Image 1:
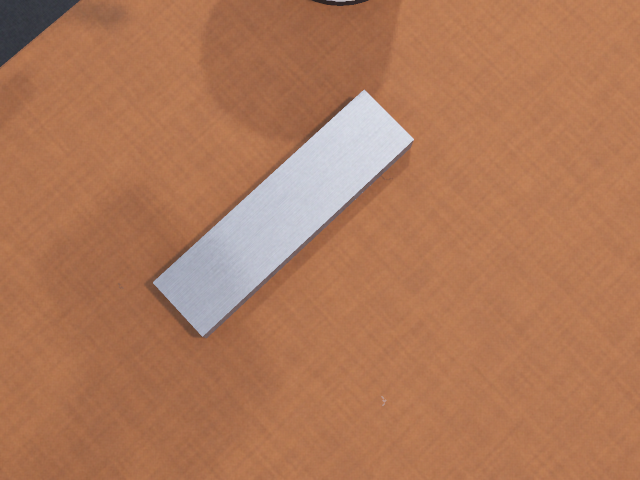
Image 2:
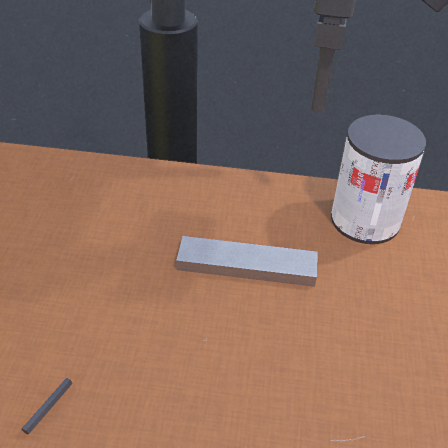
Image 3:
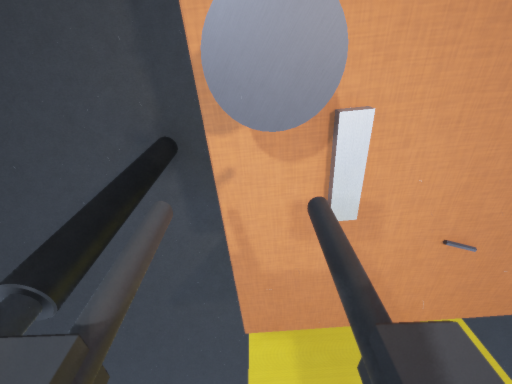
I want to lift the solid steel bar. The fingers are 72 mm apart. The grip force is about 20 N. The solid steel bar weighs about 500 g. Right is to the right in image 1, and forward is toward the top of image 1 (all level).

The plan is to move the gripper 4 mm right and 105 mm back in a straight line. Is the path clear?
Yes
